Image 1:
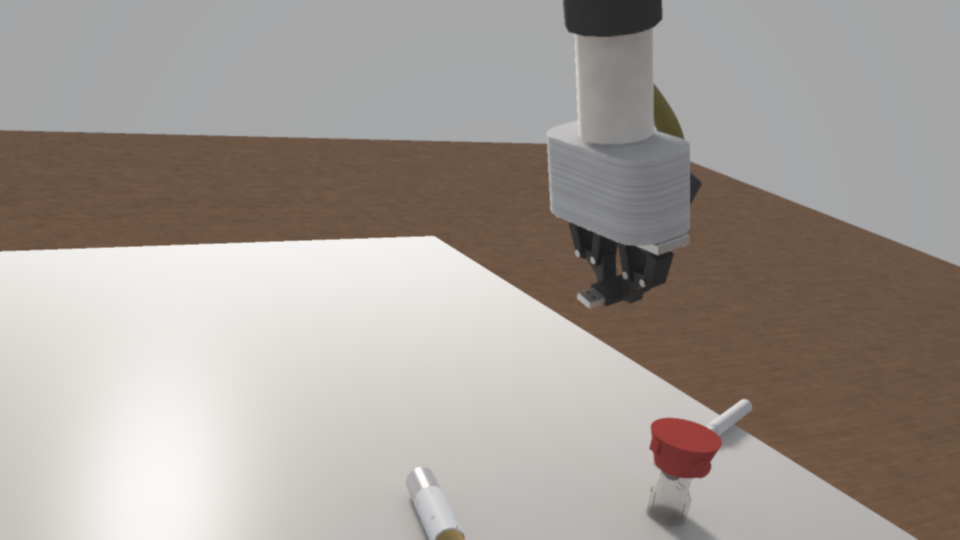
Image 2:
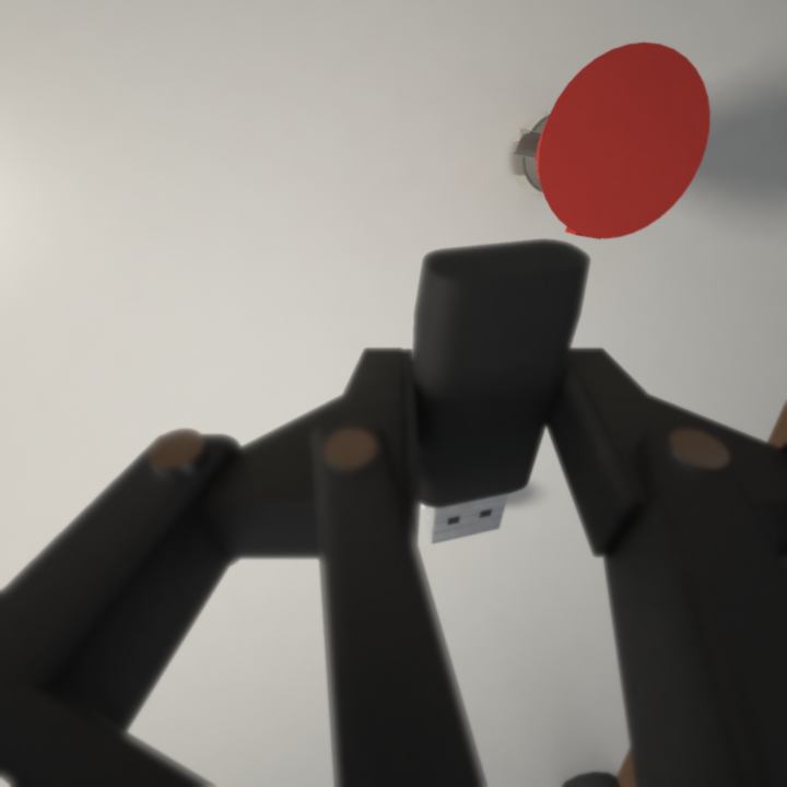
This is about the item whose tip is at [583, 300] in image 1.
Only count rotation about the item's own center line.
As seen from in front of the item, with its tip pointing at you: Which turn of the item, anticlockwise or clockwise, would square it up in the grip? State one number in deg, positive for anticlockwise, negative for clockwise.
14

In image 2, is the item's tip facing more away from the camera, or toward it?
away

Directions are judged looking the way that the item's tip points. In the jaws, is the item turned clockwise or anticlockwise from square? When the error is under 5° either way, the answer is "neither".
anticlockwise
